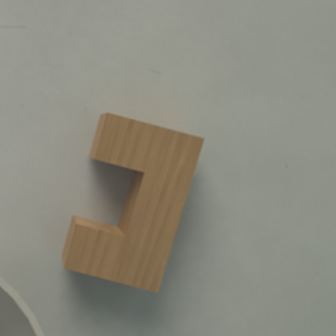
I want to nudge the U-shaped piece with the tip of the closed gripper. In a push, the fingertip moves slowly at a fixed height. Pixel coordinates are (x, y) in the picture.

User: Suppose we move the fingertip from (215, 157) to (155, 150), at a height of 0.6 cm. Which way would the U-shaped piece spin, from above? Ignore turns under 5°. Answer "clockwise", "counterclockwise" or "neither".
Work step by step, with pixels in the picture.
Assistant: In the picture, it goes mostly left.
The center of mass is at (134, 202).
The push's line passes above the center of mass.
Pushing left, above the center of mass, turns it counterclockwise.
Answer: counterclockwise
